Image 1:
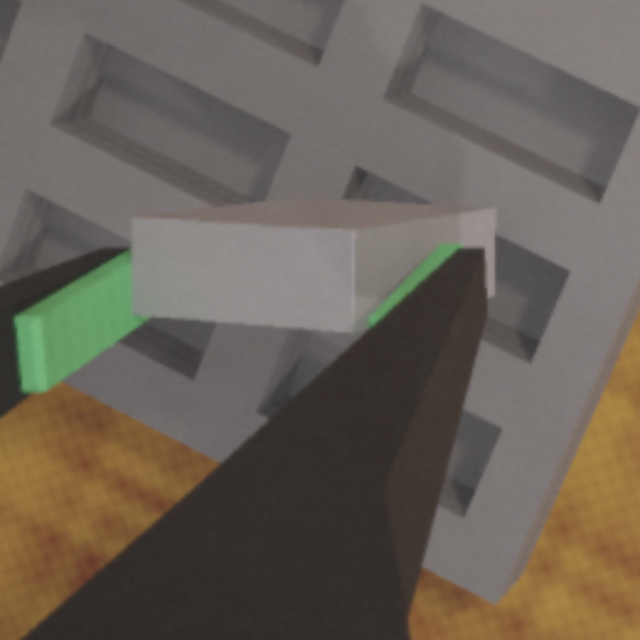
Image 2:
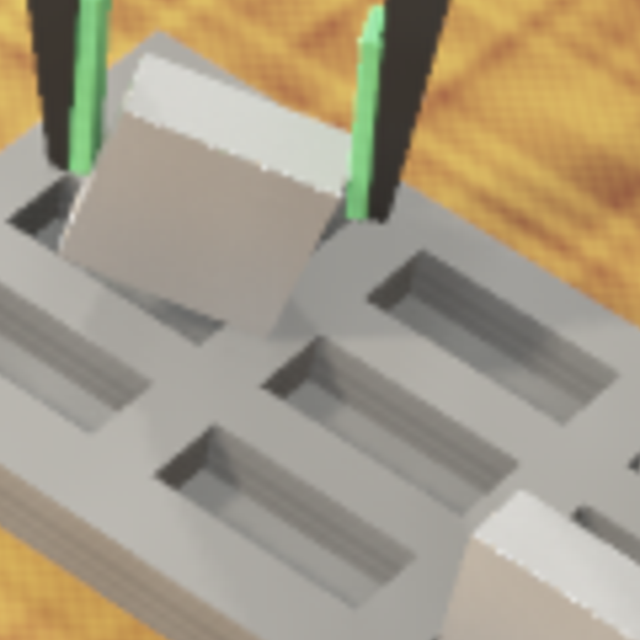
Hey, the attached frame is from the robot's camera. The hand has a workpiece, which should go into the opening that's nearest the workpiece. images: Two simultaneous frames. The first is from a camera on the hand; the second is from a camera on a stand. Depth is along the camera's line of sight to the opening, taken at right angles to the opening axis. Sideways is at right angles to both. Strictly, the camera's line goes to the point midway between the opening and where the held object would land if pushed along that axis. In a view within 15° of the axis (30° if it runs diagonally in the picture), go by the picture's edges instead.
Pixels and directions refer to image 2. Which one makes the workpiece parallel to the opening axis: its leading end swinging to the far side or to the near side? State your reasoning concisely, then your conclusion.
If it were straight, the workpiece would be seen about 47° from end-on
It's seen about 43° from end-on
Its rear end leans 47 - 43 = 4° to the near side, so its leading end points to the far side
=> near side

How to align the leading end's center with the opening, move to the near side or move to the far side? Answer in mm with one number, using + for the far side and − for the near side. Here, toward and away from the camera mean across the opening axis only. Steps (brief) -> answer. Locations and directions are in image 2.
Image 2: leading end at [170, 268], opening at [132, 258]
Image 1: leading end at [394, 245], opening at [442, 264]
Let g be the gap along the axis, d the offset away from image 2's camera, and s the offset to the right in image 2
s ≈ 3.8 mm
In image 2 it looks -0.1 mm out along the axis: 0.74 g + 0.68 d = -0.1
In image 1 it looks -3.7 mm across the axis (down is positive): 0.91 d - 0.41 s = -3.7
Solving: g = 2.0 mm, d = -2.4 mm
=> 2.4

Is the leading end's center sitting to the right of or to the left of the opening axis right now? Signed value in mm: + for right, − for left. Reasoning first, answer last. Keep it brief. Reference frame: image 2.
Leading end at [170, 268], opening at [132, 258]
Gap along the axis ≈ 2.0 mm
Pushed straight in, it lands at [166, 283]
Its miss has a component of 39.6 px right
Scale that way ≈ 10.48 px/mm
Offset = 39.6 / 10.48 = 3.8 mm
=> 3.8

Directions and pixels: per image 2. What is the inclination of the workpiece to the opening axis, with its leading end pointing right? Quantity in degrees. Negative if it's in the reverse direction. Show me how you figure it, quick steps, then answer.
Leading end at [170, 268]
20 mm back along its center line: [235, 138]
If it were straight, that would be at [209, 116]
The difference has a component of 30.9 px right
At about 10.79 px/mm, that's 30.9 / 10.79 = 2.9 mm
Its rear end leans asin(2.9 / 20) = 8° that way, so its leading end points left
=> -8

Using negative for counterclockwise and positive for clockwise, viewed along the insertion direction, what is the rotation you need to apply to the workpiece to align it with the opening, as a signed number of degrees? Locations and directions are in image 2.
+24°

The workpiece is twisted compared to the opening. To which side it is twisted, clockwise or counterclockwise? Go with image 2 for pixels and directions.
Counterclockwise

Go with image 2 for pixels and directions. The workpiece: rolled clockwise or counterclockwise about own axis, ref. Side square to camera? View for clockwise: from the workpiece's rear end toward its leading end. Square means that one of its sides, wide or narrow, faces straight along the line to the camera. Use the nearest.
counterclockwise
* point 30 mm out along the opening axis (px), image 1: [284, 343]
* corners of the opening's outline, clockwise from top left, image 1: [355, 165], [570, 270], [530, 364], [318, 258]
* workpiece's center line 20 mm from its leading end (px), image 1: [256, 270]
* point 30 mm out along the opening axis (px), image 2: [189, 28]
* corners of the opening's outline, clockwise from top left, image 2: [5, 221], [67, 172], [260, 295], [198, 346]
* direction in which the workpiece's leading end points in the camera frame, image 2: [-0.20, 0.62, 0.76]
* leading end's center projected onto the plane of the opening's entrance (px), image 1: [404, 241]

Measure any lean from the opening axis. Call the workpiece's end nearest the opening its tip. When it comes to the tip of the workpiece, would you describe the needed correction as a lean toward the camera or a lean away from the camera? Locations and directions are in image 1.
Away

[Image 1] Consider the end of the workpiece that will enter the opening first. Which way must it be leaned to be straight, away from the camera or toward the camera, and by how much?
Away from the camera, 6°
